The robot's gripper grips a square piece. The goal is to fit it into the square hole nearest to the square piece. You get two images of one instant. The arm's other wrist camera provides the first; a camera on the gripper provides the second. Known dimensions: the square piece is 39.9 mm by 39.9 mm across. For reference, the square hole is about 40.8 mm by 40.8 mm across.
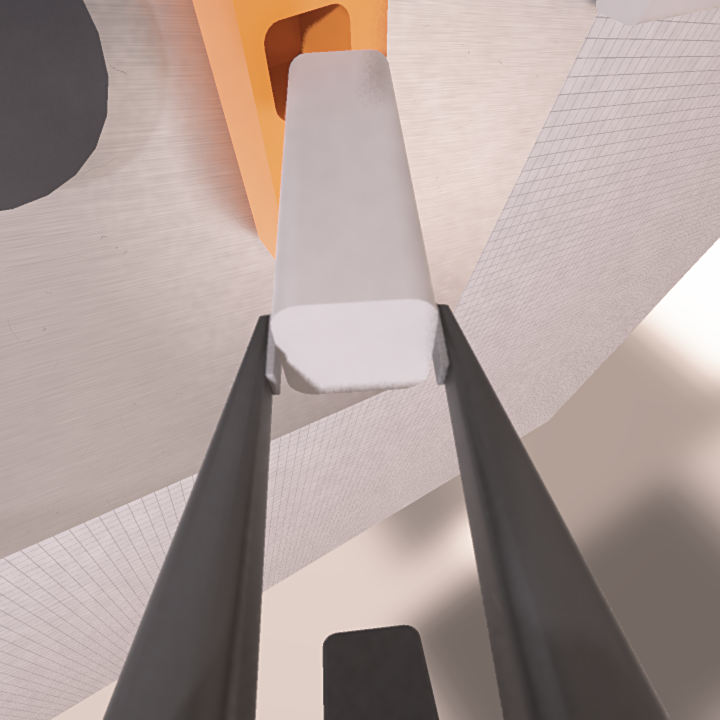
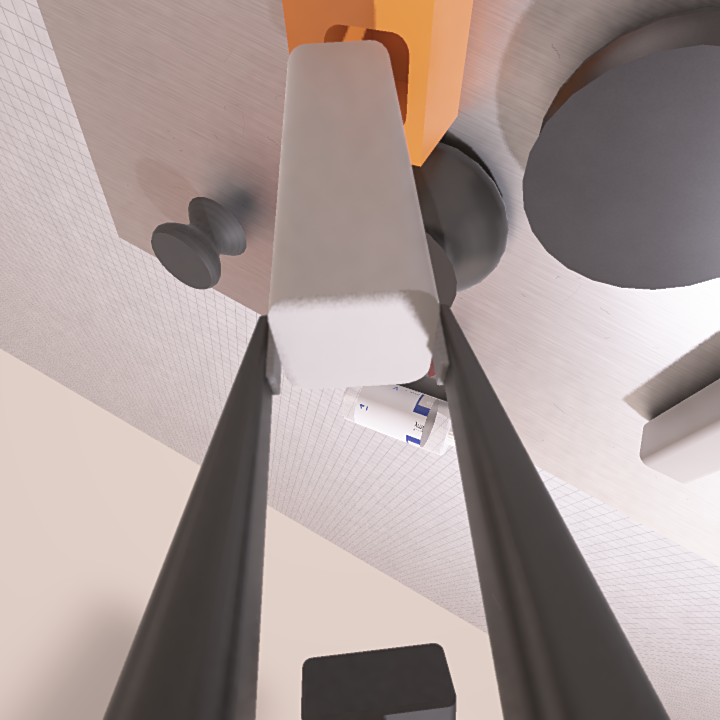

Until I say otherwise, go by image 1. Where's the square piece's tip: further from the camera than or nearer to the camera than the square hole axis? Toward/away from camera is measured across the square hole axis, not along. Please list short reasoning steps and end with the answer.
Image 1: tip at (341, 104), square hole at (311, 66)
Image 2: tip at (340, 96), square hole at (366, 81)
Let g be the gap along the axis, d the offset away from image 1's camera, and s the offset downward in image 1
s ≈ 3.9 mm
In image 1 it looks 17.2 mm out along the axis: 0.58 g + 0.81 d - 0.01 s = 17.2
In image 2 it looks -2.3 mm across the axis (down is positive): -1.0 d + 0.01 s = -2.3
Solving: g = 26.5 mm, d = 2.3 mm
Final answer: further
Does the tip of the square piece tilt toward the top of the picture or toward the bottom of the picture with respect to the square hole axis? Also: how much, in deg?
20° up
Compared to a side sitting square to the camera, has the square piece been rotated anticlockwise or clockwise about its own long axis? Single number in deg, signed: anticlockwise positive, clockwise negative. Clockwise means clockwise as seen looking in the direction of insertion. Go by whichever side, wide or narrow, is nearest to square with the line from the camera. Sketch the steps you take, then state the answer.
Across its tip, its midline runs from (293, 107) to (388, 101)
Square to the camera, that would run from (293, 107) to (388, 101)
So it's rolled about 0°
Final answer: 0
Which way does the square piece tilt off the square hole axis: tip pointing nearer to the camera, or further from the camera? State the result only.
further
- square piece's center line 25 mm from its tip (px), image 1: (343, 137)
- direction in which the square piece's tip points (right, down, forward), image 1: [-0.05, -0.82, 0.57]
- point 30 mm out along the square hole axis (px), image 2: (334, 110)
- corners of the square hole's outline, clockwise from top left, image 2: (322, 22), (410, 34), (405, 134), (330, 118)
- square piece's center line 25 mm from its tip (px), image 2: (342, 129)
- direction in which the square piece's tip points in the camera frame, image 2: [-0.05, -0.82, 0.57]
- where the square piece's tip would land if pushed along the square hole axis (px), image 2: (368, 70)
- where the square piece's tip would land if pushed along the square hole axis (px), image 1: (310, 77)
